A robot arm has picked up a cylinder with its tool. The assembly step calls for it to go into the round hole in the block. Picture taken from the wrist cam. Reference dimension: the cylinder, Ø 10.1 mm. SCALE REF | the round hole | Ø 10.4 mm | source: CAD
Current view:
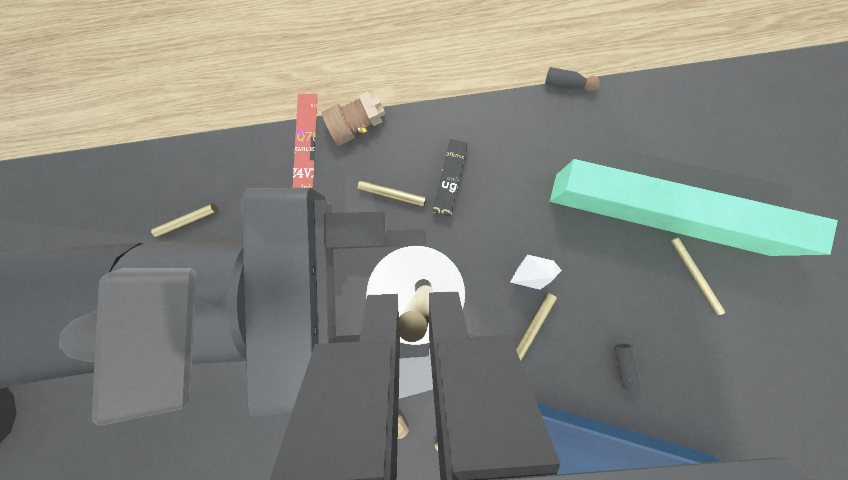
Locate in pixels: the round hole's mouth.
(423, 287)
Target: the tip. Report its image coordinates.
(425, 295)
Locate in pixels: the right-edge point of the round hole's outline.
(432, 287)
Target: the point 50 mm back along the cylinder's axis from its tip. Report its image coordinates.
(416, 316)
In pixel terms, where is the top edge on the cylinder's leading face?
(425, 285)
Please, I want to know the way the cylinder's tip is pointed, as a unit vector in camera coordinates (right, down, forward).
[0.04, 0.01, 1.00]
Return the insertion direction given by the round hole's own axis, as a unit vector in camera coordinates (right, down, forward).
[-0.07, 0.01, 1.00]
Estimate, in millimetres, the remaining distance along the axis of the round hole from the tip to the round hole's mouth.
Hard to tell from nearly end-on: roughly 11 to 31 mm. A look from the side would help.
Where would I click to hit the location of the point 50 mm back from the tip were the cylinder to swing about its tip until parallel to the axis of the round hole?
(430, 315)
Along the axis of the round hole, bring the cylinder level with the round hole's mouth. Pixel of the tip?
(423, 289)
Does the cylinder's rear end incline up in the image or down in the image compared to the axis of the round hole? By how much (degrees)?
0°
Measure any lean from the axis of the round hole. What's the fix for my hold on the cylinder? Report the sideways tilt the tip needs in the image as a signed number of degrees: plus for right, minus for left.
-6°
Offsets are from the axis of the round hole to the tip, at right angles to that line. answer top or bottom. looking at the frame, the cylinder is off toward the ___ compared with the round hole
bottom
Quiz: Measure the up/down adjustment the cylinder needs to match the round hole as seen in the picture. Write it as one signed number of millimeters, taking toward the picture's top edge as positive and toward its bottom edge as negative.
+1 mm
